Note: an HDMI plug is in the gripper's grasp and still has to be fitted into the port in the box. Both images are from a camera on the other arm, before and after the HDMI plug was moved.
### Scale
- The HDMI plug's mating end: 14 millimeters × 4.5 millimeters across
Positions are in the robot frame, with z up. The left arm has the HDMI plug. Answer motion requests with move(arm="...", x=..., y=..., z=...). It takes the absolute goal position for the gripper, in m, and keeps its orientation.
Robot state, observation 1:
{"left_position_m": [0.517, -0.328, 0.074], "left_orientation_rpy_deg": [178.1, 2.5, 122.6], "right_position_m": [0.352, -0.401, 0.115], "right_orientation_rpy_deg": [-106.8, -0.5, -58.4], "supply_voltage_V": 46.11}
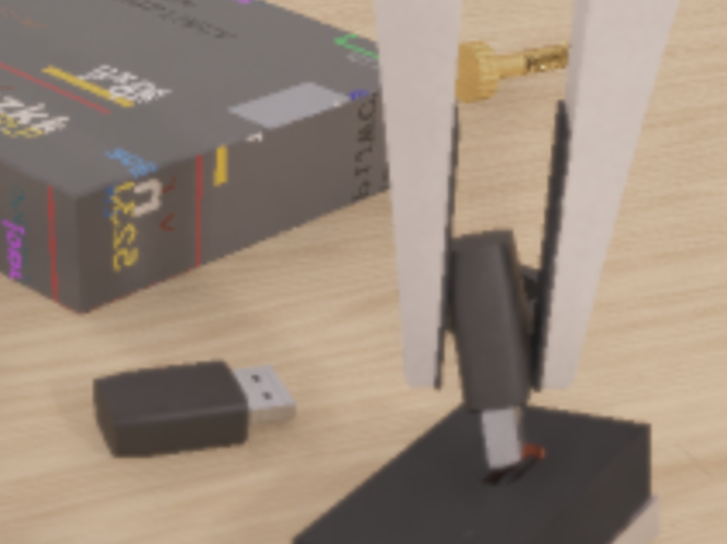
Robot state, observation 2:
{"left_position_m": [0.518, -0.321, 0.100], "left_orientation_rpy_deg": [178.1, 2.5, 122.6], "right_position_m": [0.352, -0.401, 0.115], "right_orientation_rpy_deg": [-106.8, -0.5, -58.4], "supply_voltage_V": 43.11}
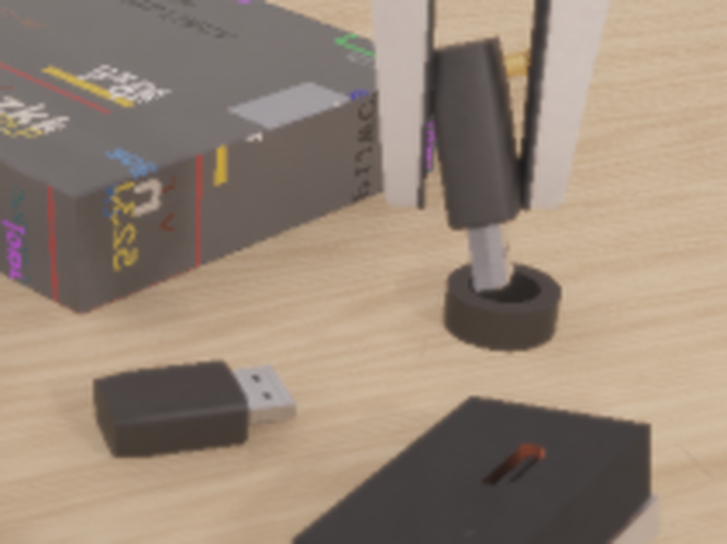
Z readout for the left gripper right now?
0.100
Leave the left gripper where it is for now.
move(arm="left", x=0.518, y=-0.321, z=0.100)
